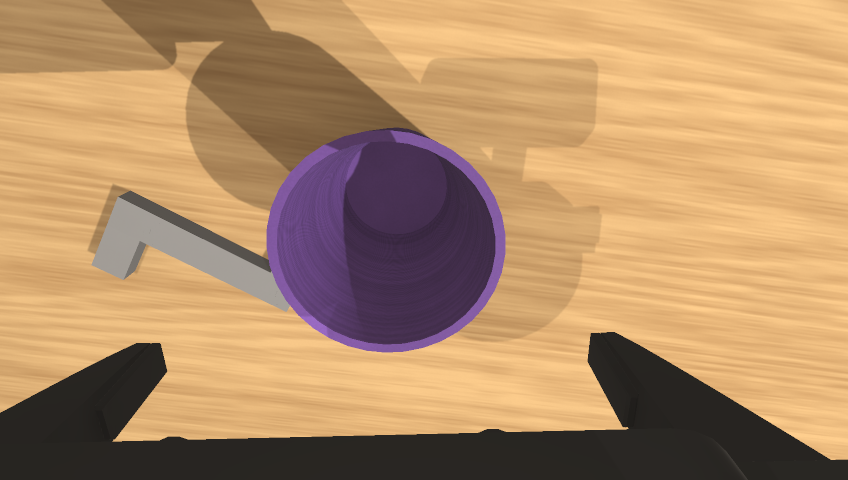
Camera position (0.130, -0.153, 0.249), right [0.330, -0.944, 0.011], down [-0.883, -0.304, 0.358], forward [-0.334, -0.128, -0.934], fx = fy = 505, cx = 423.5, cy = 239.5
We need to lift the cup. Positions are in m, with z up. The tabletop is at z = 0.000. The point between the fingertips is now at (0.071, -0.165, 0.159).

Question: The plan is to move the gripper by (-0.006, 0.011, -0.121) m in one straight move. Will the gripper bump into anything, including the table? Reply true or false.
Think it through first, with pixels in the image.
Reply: Path of the gripper's tip: (376, 351) to (370, 197)
Height above the table: 0.159 m to 0.038 m
After 0.071 m, a finger hits the cup at (502, 242).
Answer: true

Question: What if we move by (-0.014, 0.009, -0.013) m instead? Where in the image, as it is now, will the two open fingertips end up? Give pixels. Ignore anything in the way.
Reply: (144, 364) and (512, 356)

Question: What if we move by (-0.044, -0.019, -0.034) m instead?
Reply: (257, 426) and (547, 419)

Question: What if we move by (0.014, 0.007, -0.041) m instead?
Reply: (215, 221) and (539, 214)

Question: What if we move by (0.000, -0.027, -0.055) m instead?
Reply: (331, 280) and (609, 273)

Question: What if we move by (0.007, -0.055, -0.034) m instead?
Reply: (425, 321) and (737, 314)

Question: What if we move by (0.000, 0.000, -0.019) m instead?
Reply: (201, 311) and (563, 303)
